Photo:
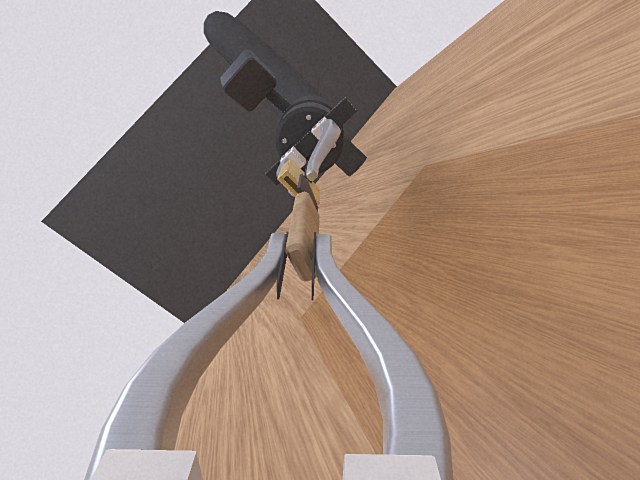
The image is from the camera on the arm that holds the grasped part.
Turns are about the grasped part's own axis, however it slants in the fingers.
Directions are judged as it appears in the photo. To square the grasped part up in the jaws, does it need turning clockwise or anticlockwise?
clockwise
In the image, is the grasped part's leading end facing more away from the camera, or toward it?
away
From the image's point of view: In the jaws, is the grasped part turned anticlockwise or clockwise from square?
anticlockwise
